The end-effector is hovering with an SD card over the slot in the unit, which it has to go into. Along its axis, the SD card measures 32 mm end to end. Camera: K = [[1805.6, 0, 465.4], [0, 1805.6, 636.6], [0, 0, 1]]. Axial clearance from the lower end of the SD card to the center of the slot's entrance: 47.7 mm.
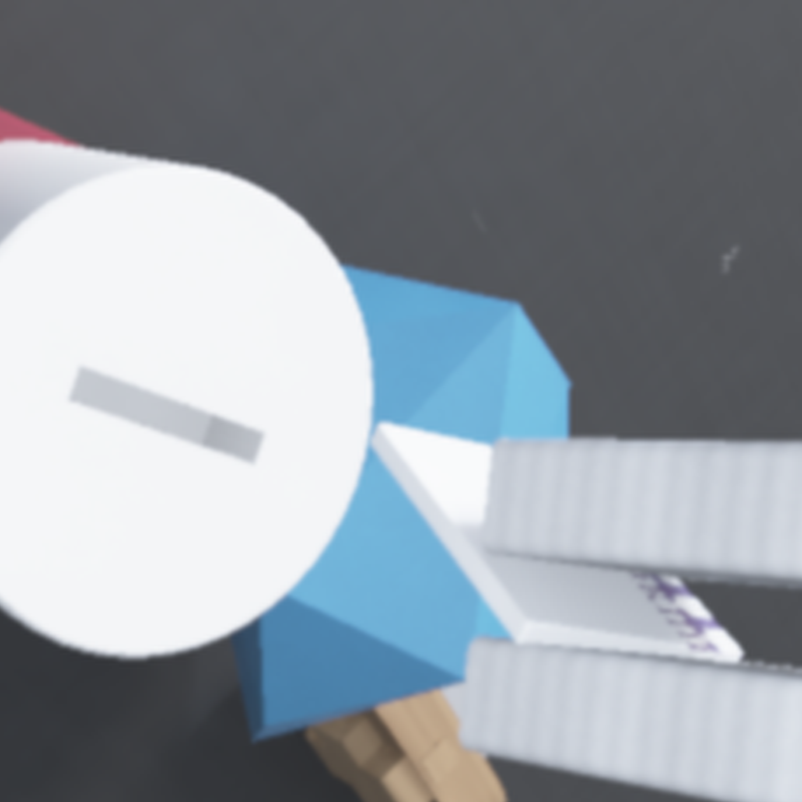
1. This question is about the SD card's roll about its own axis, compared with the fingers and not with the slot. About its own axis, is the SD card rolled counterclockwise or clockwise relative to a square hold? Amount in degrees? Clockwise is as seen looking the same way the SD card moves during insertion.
3 deg clockwise
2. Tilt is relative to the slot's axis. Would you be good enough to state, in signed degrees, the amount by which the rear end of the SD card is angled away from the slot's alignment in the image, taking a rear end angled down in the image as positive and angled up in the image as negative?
+21°
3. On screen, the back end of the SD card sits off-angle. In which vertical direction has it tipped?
Down
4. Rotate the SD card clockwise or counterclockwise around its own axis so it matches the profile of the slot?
Clockwise
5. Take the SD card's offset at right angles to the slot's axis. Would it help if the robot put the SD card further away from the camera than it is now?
No
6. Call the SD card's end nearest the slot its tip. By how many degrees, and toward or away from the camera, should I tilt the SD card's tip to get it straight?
3 degrees, toward the camera.
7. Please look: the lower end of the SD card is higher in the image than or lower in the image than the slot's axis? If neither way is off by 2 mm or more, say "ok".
Higher
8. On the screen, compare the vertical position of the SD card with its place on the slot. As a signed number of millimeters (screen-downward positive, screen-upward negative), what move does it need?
+7.1 mm
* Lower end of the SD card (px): [477, 454]
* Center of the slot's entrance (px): [170, 417]
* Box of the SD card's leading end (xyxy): [369, 422, 577, 483]
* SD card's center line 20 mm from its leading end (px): [570, 569]
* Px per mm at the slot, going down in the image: 8.7
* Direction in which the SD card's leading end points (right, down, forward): [-0.42, -0.59, 0.69]
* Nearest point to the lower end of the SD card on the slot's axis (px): [414, 510]
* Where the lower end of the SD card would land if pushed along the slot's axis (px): [226, 371]
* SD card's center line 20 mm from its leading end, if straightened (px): [615, 499]
